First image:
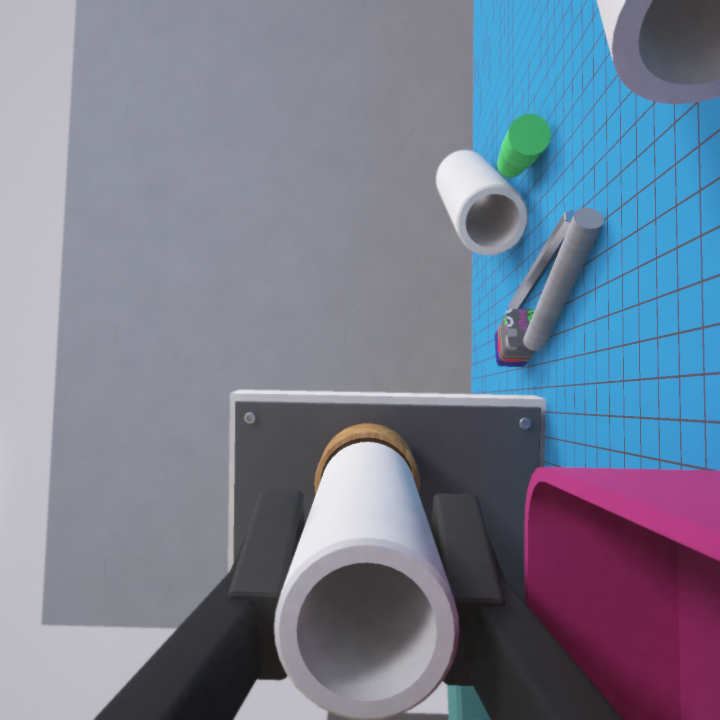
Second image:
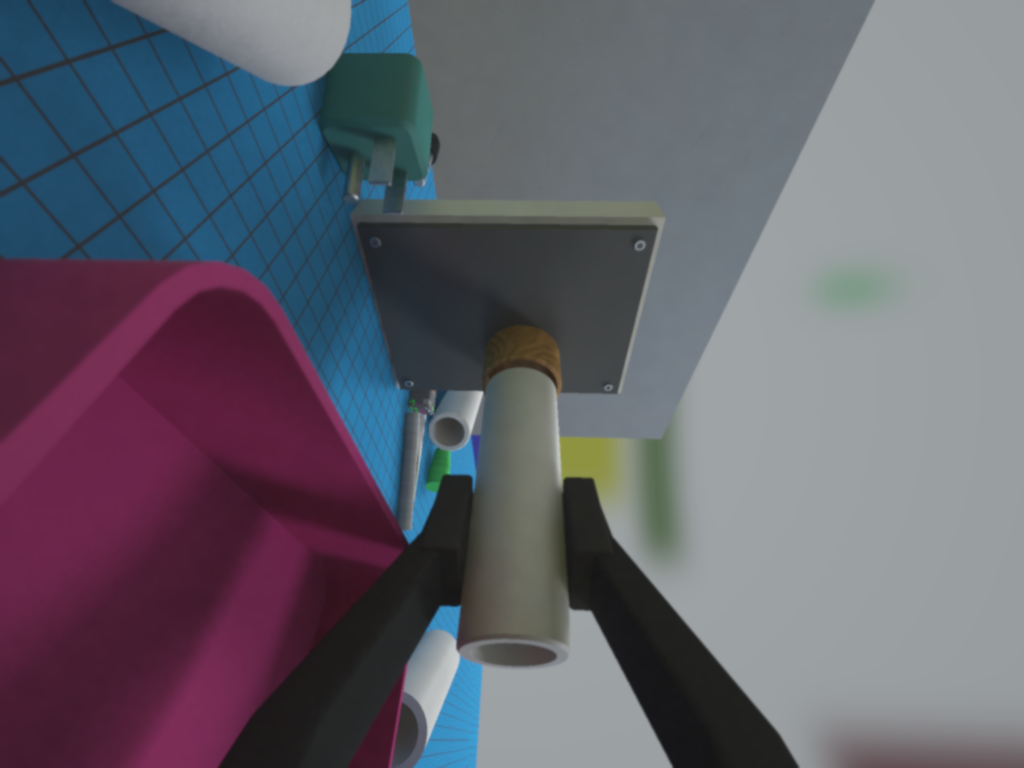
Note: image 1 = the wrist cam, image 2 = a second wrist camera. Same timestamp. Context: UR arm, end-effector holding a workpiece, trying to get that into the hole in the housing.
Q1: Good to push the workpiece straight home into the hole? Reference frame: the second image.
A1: Yes. It's lined up and straight, so slide it straight in.
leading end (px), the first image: (367, 488)
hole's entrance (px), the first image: (367, 484)
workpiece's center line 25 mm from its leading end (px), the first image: (367, 511)
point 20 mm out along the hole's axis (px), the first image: (366, 501)
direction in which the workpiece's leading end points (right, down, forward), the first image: [0.01, -0.02, 1.00]
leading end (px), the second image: (520, 393)
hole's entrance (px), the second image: (521, 387)
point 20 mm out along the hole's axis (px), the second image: (520, 424)
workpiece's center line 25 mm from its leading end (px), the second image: (519, 443)
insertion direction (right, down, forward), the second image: [0.03, -0.69, 0.72]
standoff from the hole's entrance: 4 mm
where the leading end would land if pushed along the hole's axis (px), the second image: (520, 386)
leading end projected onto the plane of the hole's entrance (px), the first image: (367, 485)
